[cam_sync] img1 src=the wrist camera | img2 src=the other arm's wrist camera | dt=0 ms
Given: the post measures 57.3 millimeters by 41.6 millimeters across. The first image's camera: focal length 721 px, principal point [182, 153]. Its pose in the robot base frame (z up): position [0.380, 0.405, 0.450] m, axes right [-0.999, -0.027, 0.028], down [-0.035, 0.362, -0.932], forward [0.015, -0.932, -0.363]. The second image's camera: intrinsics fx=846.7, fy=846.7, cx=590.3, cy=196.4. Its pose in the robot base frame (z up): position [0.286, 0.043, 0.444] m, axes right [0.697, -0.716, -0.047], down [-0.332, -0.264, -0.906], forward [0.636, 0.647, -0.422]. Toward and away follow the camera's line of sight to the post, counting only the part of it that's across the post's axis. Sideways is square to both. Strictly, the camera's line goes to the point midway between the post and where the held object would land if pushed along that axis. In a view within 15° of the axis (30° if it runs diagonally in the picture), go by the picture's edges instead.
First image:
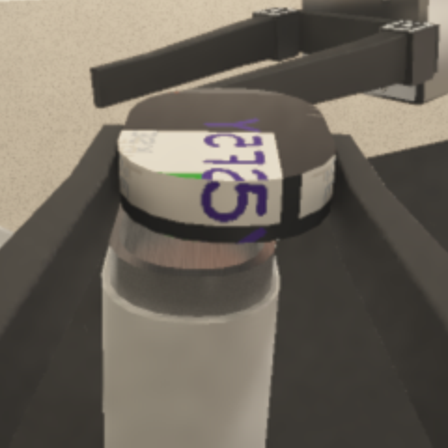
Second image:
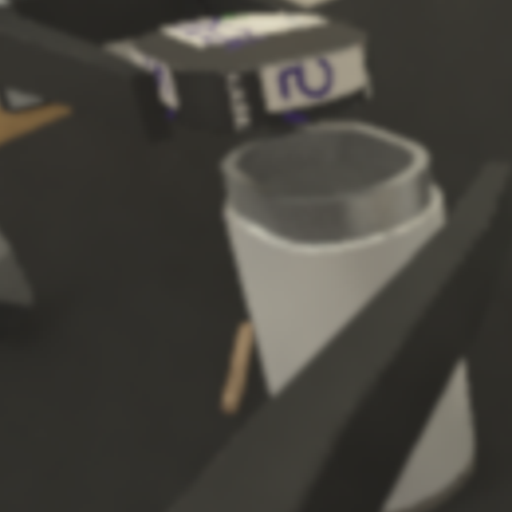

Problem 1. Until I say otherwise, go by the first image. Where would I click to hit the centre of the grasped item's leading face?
[224, 180]
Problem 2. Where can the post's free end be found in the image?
[192, 219]
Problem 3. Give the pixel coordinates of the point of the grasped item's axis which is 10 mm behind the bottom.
[225, 141]
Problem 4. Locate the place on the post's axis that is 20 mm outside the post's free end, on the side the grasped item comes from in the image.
[195, 148]
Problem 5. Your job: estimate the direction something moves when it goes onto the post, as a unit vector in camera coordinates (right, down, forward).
[-0.03, 0.93, 0.36]
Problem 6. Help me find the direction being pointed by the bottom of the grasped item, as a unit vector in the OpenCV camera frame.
[0.00, 0.93, 0.36]
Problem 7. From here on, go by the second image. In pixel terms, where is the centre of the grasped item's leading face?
[259, 93]
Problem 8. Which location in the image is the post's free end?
[324, 159]
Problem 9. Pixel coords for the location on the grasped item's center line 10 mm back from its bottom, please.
[252, 54]
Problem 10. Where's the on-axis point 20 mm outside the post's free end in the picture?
[310, 84]
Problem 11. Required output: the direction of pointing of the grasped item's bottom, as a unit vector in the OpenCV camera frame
[0.03, 0.91, 0.40]
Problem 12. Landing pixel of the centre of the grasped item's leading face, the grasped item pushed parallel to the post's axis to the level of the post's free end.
[273, 155]
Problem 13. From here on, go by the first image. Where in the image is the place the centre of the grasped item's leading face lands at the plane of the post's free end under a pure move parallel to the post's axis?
[221, 244]
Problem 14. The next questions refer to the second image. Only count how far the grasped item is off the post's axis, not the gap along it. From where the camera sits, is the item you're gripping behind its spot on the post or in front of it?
Behind
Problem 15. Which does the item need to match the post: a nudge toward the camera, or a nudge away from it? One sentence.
It needs a nudge toward the camera.
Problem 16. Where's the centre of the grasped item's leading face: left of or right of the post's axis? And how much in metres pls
0.0120 m left
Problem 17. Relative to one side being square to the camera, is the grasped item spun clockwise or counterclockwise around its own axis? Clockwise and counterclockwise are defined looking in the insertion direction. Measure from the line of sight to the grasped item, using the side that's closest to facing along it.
Counterclockwise
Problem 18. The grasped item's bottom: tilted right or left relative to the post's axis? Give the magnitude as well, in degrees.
1 deg left
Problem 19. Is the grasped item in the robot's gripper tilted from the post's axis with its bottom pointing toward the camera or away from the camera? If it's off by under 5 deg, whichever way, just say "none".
none
